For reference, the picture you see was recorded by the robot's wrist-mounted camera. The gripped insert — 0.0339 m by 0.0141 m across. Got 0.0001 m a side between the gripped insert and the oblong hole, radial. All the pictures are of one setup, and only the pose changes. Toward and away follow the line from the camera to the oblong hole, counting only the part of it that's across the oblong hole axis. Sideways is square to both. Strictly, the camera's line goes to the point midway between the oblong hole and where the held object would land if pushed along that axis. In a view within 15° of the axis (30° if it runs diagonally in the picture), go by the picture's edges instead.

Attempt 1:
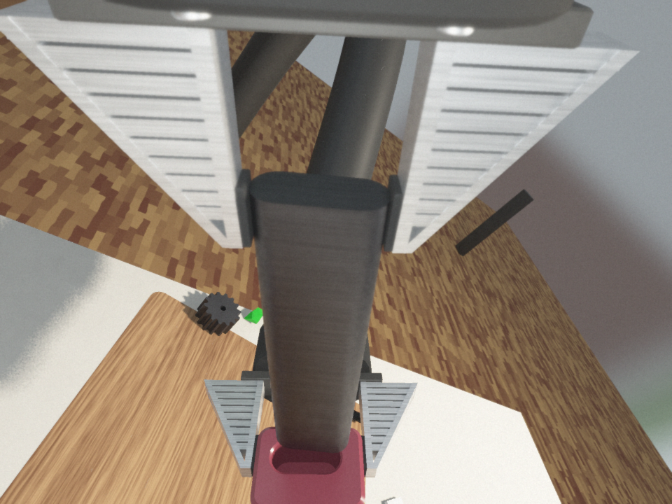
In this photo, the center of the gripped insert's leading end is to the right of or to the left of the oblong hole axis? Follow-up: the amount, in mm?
right, 3 mm

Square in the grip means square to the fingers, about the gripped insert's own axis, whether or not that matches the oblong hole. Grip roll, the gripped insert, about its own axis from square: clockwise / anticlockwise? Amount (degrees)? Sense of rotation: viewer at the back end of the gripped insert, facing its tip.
clockwise, 5.5°

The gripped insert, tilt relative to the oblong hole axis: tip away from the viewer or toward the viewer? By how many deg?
toward, 1.0°

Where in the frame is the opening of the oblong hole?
(306,456)

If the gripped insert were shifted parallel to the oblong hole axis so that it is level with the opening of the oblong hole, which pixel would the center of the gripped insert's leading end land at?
(312,451)

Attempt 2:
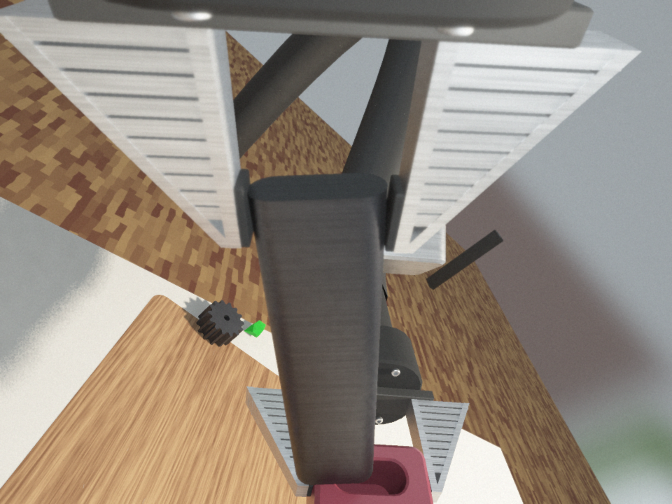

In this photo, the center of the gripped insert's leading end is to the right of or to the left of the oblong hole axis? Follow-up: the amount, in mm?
left, 16 mm

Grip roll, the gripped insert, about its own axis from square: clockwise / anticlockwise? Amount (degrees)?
anticlockwise, 0.2°

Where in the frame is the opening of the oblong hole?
(370,475)

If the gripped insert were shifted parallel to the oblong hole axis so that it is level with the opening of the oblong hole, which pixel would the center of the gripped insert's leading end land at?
(331,474)

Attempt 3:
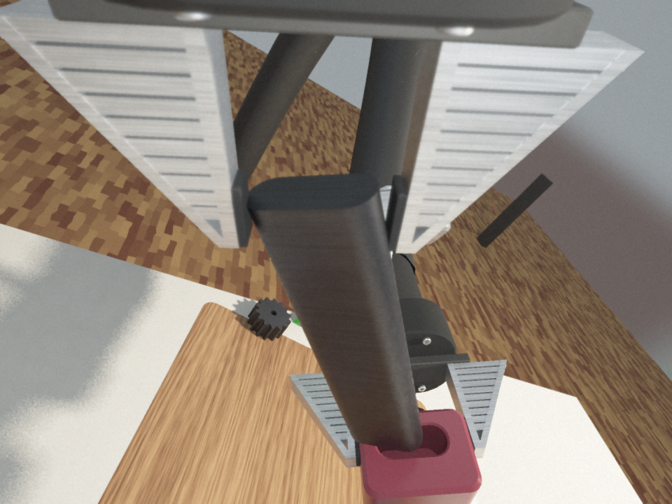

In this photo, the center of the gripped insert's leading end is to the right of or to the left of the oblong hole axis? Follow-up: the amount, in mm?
left, 13 mm

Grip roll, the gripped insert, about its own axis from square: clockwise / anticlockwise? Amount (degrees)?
clockwise, 16.2°

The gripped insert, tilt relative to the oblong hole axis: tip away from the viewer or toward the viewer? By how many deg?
away, 2.5°

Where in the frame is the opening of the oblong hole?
(411,440)

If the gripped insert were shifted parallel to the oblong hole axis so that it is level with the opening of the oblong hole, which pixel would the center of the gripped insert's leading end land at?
(384,442)
